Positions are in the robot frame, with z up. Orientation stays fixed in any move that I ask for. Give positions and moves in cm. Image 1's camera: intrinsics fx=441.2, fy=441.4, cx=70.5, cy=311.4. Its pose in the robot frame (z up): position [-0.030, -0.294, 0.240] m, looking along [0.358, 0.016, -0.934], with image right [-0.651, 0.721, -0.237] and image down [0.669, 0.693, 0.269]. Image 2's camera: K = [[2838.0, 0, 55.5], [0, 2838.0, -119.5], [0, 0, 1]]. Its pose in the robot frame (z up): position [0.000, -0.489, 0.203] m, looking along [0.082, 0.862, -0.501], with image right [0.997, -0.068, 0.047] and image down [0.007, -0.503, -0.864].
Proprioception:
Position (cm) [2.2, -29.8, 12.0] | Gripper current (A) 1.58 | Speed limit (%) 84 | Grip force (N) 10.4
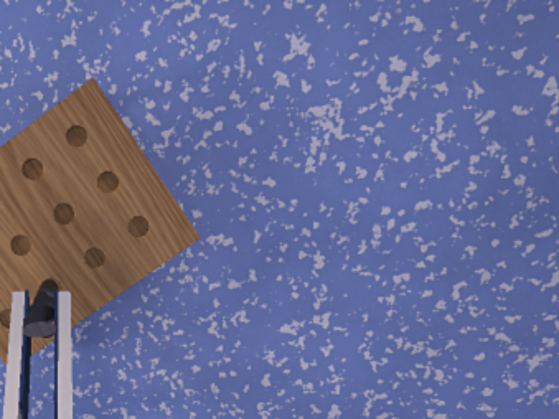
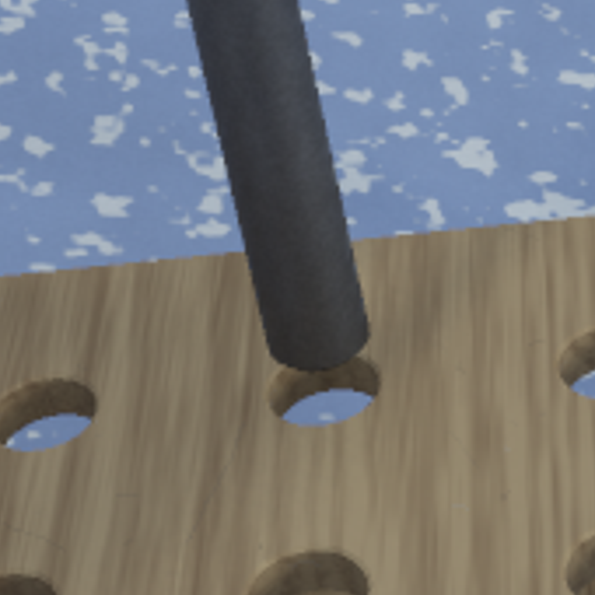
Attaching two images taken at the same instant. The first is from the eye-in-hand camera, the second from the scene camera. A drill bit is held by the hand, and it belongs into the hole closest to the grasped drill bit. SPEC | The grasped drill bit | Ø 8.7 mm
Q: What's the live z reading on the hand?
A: 12.0 cm

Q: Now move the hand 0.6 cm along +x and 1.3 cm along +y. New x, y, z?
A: [2.8, -28.5, 12.0]
